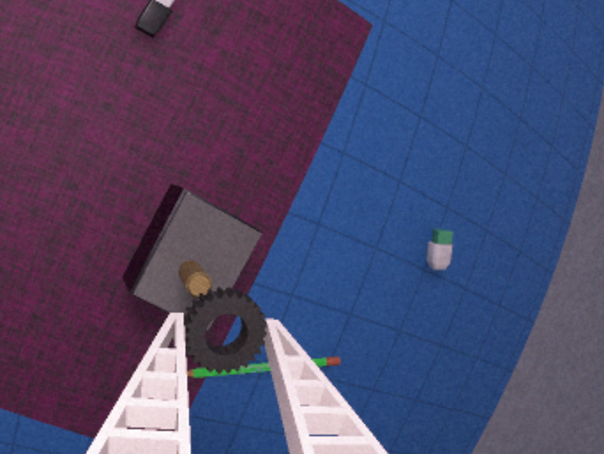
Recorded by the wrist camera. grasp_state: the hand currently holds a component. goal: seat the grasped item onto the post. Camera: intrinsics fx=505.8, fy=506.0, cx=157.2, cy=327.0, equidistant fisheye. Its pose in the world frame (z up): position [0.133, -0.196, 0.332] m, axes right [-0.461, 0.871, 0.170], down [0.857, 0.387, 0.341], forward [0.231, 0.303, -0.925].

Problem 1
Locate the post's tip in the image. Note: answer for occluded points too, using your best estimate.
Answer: [199, 286]

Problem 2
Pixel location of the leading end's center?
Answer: [221, 326]

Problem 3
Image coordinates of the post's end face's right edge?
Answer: [209, 286]

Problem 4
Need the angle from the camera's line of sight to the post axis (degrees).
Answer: 14

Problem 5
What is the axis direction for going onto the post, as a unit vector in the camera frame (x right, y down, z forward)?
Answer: [-0.05, -0.29, 0.96]

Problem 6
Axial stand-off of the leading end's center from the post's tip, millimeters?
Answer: Hard to tell from nearly end-on: probably 62 to 89 mm. A look from the side would help.

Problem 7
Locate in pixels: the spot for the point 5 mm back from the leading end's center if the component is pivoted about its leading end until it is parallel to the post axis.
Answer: [223, 330]

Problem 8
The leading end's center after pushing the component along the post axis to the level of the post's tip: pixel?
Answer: [196, 285]

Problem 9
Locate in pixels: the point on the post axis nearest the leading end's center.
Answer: [225, 327]

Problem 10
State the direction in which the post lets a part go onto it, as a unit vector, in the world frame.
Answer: [0.00, 0.13, -0.99]

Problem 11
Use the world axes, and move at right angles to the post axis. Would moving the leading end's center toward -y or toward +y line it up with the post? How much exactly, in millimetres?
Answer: 1.8 mm +y

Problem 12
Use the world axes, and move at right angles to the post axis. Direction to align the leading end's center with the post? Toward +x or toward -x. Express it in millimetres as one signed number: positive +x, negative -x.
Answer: -0.5

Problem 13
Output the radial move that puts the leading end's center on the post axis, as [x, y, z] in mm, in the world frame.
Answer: [-0.5, 1.8, 0.2]

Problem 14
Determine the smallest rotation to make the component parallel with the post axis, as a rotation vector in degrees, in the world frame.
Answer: [4, -1, 0]
